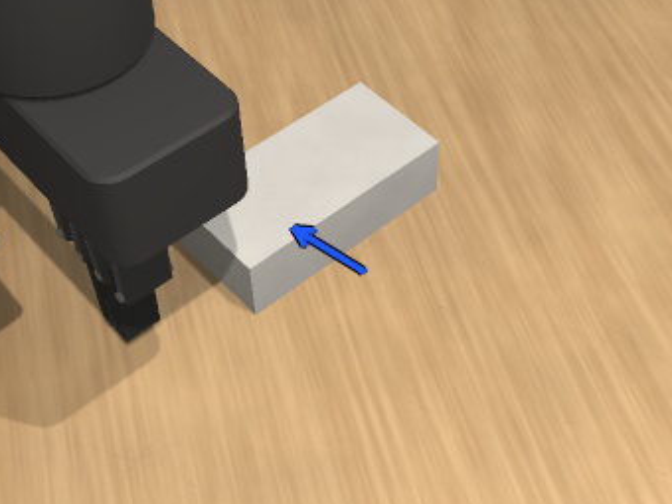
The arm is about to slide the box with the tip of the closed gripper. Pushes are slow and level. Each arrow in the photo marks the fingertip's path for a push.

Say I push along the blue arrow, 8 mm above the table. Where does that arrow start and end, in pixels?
From [362, 270] to [294, 229]

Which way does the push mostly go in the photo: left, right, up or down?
left

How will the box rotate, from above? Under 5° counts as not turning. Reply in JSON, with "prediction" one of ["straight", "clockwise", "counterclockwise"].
{"prediction": "clockwise"}
